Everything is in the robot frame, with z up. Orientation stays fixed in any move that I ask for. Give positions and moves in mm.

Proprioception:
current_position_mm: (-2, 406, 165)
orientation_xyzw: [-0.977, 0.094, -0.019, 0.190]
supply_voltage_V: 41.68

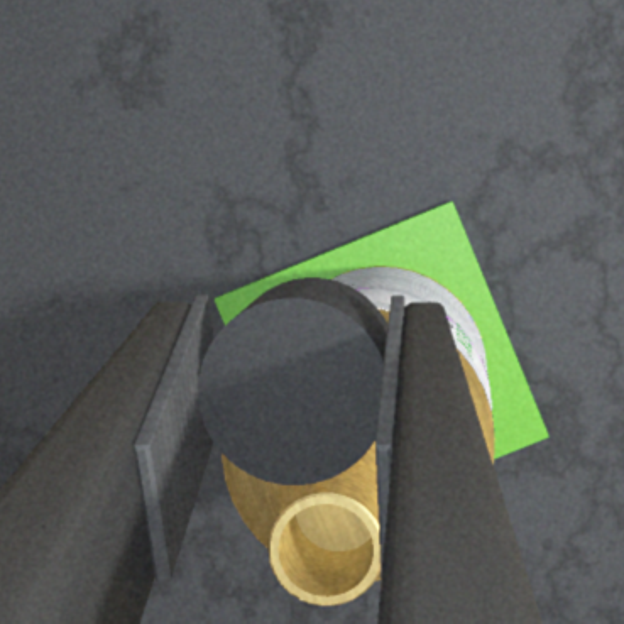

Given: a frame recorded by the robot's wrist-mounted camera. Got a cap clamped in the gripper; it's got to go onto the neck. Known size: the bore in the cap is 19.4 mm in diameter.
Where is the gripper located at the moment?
(-2, 406, 165)
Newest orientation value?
[-0.977, 0.094, -0.019, 0.190]
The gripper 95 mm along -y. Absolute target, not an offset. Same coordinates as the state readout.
(-2, 311, 165)
